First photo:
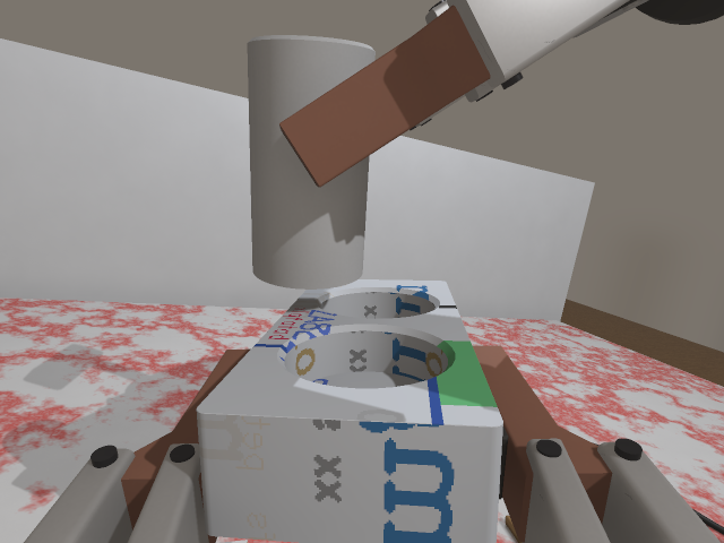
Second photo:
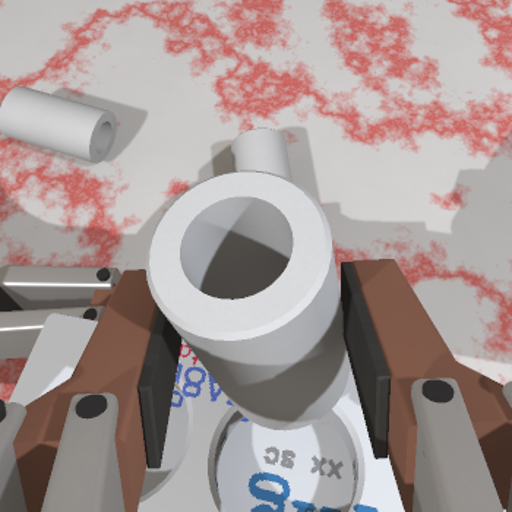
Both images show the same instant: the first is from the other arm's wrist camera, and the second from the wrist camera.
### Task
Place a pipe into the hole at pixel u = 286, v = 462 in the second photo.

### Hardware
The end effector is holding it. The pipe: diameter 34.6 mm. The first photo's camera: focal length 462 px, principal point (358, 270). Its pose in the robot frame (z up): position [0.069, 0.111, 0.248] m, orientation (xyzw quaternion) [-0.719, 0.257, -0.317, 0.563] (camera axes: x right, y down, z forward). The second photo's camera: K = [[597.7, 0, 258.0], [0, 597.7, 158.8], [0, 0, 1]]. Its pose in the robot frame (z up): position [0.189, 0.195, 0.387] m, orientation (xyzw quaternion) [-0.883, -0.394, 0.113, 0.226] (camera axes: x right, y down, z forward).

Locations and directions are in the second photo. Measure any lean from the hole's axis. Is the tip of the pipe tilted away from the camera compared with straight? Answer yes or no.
yes
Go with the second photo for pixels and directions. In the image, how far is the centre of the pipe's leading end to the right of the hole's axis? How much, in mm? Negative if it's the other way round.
-1.5
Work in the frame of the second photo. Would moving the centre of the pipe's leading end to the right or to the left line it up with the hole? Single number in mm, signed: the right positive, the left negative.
1.5
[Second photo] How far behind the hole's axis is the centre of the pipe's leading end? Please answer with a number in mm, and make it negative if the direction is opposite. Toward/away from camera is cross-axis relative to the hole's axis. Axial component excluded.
22.2
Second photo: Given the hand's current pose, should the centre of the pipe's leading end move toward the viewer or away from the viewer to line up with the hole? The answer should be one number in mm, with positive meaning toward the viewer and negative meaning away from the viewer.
22.2
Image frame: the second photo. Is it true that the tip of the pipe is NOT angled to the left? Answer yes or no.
yes
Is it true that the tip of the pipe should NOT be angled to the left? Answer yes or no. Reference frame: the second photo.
no
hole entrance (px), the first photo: (377, 300)
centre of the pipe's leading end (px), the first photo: (308, 269)
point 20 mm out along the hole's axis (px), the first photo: (377, 239)
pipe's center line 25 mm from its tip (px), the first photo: (309, 190)
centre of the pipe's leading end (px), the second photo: (284, 360)
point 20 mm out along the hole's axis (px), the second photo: (287, 441)
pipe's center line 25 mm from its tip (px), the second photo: (269, 326)
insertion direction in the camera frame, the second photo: [0.02, 0.63, 0.78]
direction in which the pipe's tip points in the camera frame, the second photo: [0.17, 0.59, 0.79]
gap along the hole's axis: 10.9 mm
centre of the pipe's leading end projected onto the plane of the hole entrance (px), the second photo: (284, 375)
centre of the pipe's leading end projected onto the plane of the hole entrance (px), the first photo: (309, 302)
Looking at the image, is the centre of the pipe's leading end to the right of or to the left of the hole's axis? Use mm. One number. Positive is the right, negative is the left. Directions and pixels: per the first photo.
-22.2
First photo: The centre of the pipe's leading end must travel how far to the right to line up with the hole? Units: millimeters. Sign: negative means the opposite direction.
22.2
